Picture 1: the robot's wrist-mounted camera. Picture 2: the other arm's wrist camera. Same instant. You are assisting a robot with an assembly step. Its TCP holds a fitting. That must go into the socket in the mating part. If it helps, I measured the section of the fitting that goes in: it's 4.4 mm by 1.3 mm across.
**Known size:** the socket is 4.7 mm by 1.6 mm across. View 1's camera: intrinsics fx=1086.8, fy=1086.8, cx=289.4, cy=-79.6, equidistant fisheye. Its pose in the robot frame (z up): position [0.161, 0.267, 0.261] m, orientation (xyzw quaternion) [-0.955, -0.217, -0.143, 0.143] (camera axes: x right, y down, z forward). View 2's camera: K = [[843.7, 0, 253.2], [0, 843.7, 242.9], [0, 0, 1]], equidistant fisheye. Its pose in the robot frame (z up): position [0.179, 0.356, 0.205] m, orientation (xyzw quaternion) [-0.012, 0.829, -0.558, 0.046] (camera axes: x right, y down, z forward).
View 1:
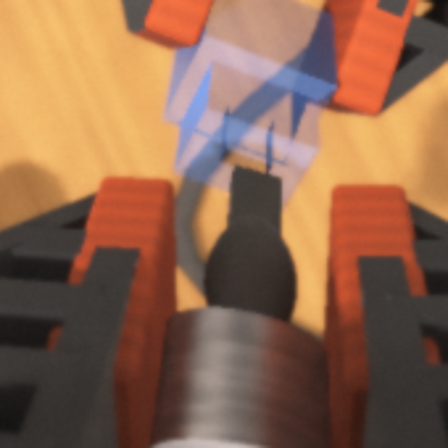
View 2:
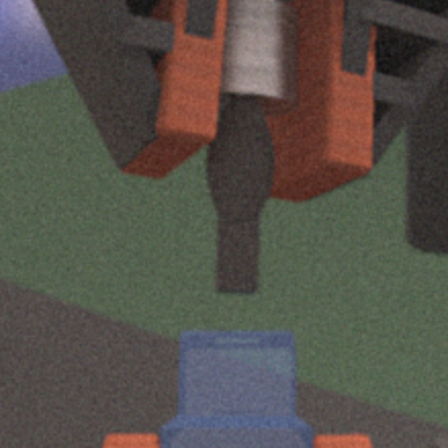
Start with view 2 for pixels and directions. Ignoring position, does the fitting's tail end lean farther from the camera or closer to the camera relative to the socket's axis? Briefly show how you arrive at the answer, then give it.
Leading end at (236, 292)
30 mm back along its center line: (244, 38)
If it were straight, that would be at (238, 45)
The difference has a component of 7.1 px closer to the camera
At about 4.72 px/mm, that's 7.1 / 4.72 = 1.5 mm
Its tail end leans asin(1.5 / 30) = 3° that way, so its leading end points farther from the camera
Final answer: closer

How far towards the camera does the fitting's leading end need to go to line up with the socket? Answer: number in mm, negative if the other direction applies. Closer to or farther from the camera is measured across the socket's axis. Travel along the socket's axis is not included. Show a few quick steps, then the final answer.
View 2: leading end at (236, 292), socket at (238, 340)
View 1: leading end at (256, 176), socket at (245, 164)
Let g be the gap along the axis, d the offset away from view 2's camera, and s the offset to the right in view 2
s ≈ -0.2 mm
In view 2 it looks 5.0 mm out along the axis: 0.97 g - 0.23 d = 5.0
In view 1 it looks 1.0 mm out along the axis: 0.61 g + 0.74 d - 0.27 s = 1.0
Solving: g = 4.6 mm, d = -2.5 mm
Final answer: -2.5

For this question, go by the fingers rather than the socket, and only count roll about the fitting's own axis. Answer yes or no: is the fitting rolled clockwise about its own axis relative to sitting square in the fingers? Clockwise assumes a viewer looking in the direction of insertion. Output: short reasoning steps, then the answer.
Across its leading end, its midline runs from (214, 291) to (257, 293)
Square in the fingers, that would run from (216, 289) to (256, 294)
So it's rolled about 18° clockwise
Final answer: yes
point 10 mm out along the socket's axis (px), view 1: (241, 235)
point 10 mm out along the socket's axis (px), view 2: (238, 249)
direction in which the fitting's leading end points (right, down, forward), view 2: [-0.02, 0.96, -0.29]
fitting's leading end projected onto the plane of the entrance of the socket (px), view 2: (236, 334)
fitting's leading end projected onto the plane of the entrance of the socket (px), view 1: (257, 146)

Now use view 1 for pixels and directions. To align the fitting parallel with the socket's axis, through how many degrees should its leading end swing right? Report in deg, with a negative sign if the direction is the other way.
0
